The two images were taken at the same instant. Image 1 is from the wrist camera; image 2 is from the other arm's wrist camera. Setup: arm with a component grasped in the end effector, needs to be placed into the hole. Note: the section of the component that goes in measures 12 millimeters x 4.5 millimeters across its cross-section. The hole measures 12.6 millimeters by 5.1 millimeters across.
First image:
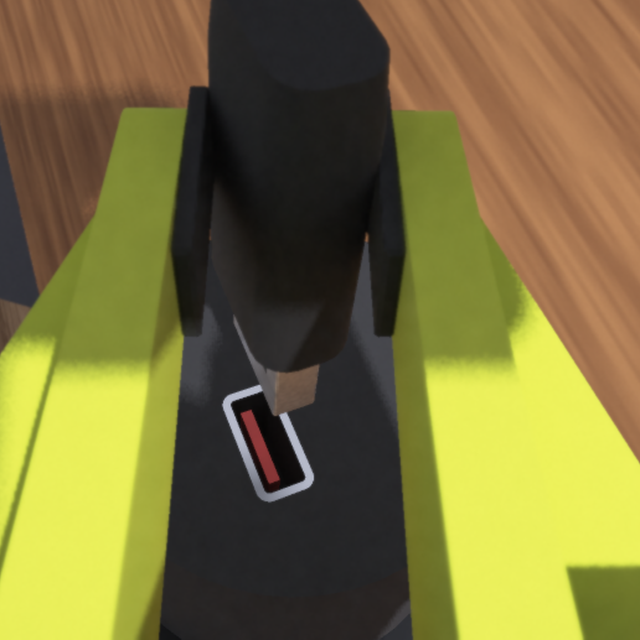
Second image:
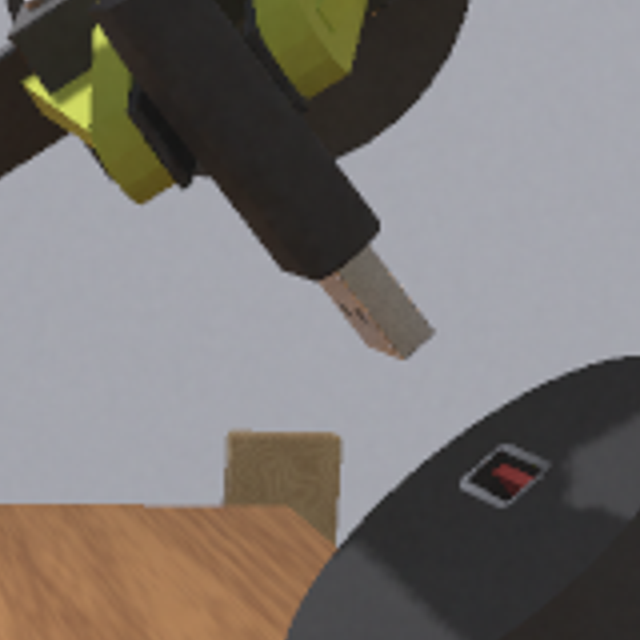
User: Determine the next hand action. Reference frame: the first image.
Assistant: It's lined up and straight, so slide it straight in.

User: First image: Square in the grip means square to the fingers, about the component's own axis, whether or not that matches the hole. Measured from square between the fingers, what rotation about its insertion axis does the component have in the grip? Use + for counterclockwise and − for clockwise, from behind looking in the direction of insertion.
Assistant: 22.1°

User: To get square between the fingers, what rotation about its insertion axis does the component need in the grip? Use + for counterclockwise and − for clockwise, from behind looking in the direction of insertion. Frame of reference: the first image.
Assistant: -22.1°

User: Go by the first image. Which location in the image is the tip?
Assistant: (272, 361)

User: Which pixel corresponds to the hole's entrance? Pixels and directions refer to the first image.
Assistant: (267, 440)

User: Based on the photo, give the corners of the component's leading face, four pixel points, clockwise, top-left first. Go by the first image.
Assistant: (232, 322), (272, 310), (315, 403), (273, 417)

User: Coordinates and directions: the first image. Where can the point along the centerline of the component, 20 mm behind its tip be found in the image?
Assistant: (281, 245)

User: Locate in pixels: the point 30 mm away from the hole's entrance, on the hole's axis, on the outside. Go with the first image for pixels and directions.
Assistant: (277, 297)

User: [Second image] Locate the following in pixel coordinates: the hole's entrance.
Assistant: (503, 475)

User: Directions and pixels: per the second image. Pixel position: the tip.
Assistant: (401, 340)

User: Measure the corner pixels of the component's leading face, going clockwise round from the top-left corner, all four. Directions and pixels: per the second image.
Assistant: (367, 348), (399, 320), (437, 333), (403, 362)

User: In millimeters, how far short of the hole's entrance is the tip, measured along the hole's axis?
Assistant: 18.2 mm

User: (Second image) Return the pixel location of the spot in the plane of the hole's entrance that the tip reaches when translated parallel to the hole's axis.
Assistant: (504, 475)

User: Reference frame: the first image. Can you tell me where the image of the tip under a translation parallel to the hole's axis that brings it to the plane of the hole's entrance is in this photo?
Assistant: (266, 440)
